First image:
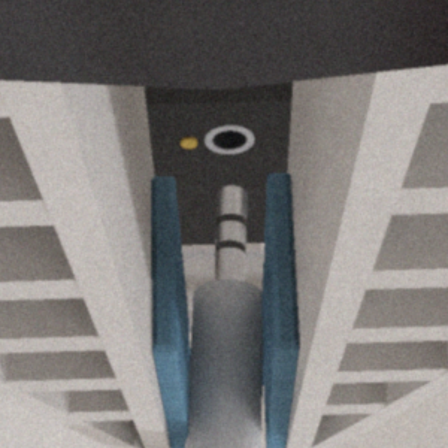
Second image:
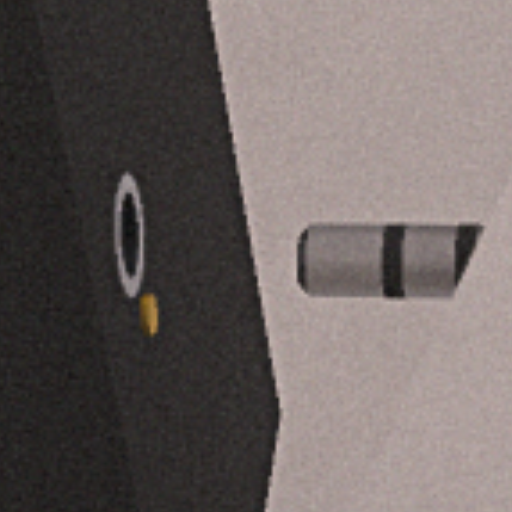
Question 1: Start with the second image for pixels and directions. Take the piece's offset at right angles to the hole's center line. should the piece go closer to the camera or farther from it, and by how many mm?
farther from the camera, 2.6 mm
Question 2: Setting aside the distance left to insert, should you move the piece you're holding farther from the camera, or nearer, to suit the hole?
Farther
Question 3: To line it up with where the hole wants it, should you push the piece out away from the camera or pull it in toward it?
Push out
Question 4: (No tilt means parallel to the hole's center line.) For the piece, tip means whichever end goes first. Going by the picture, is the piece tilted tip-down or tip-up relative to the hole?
tip-up
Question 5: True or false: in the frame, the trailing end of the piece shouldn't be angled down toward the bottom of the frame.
True
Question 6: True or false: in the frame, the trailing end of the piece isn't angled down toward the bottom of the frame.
False
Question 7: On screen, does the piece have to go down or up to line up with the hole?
Up
